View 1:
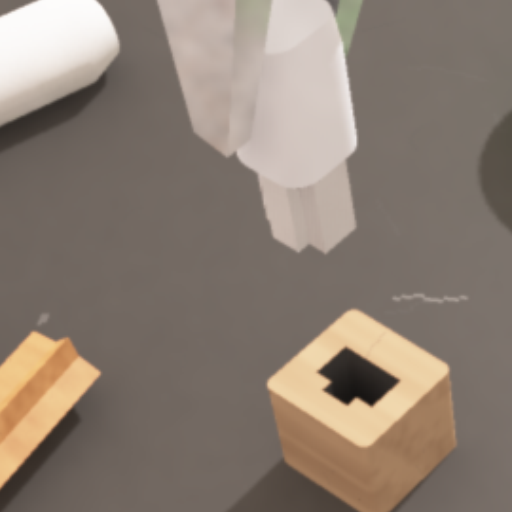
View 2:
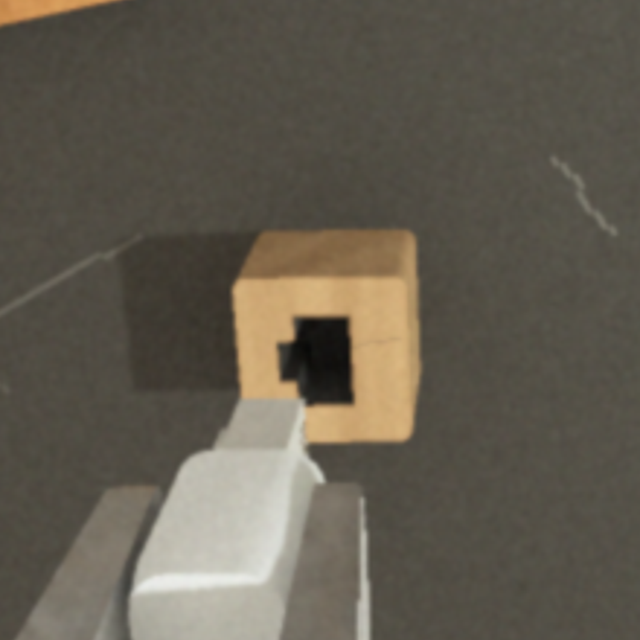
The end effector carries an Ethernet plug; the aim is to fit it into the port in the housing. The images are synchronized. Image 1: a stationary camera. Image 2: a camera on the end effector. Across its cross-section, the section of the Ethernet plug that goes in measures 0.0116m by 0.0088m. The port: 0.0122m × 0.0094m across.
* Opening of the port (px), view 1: (358, 376)
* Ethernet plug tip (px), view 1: (311, 224)
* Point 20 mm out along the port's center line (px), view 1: (345, 293)
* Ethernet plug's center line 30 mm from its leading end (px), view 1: (282, 67)
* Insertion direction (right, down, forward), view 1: [-0.03, 0.61, 0.80]
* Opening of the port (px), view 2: (323, 361)
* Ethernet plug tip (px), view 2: (276, 448)
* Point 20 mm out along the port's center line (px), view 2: (305, 425)
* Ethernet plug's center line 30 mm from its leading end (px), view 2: (227, 590)
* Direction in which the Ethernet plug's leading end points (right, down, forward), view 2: [0.04, -0.39, 0.92]
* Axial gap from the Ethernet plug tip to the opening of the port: 33.8 mm
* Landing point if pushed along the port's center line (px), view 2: (312, 336)
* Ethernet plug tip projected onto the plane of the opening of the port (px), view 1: (337, 371)
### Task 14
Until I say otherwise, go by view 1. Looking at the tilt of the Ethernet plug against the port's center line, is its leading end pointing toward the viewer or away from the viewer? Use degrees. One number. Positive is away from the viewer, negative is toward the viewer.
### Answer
0.4
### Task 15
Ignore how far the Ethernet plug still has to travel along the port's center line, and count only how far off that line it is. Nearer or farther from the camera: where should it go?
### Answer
nearer
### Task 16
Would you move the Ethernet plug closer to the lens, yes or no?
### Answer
Yes
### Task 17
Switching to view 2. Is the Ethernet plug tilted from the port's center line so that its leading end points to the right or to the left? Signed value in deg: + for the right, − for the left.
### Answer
0.5
